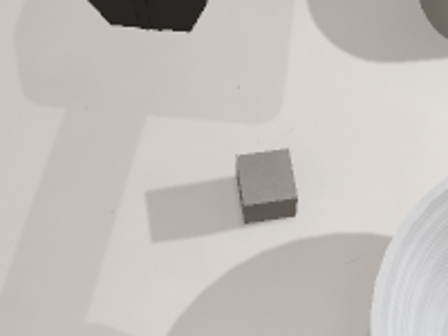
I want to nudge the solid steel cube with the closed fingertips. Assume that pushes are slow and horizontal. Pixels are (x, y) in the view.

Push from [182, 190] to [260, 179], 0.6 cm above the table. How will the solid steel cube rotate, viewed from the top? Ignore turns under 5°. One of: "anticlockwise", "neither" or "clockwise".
clockwise
